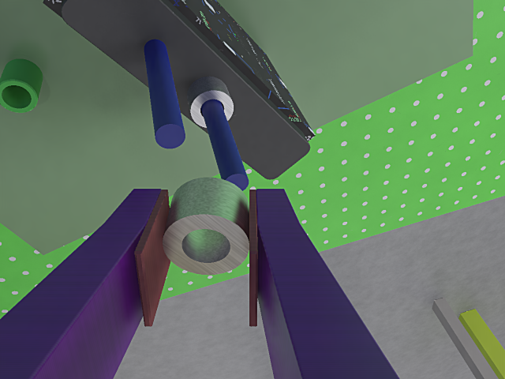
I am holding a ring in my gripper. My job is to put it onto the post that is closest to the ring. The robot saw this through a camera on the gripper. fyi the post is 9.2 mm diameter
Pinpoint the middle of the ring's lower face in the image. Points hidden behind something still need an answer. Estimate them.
(210, 207)

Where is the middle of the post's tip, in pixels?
(170, 136)

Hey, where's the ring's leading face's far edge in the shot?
(214, 235)

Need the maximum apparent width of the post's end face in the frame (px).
30 px

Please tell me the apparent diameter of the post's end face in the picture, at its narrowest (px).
25 px

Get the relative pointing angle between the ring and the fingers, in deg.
13 degrees

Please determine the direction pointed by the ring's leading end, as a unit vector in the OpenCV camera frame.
[0.00, -0.61, 0.79]

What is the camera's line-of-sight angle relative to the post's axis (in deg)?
35 degrees

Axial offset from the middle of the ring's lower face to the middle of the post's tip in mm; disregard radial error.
36 mm

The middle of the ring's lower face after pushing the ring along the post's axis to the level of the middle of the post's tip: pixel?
(190, 124)

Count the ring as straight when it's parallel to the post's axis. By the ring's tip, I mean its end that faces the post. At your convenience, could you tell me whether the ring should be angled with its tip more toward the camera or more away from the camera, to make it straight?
Toward

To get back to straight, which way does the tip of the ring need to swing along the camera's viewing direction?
Toward the camera

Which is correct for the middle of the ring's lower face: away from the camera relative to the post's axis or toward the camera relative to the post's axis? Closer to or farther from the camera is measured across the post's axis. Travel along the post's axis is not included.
toward

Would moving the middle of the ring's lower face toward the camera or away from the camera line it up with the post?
away

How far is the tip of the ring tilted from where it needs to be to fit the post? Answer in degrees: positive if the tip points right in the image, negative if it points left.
+13°
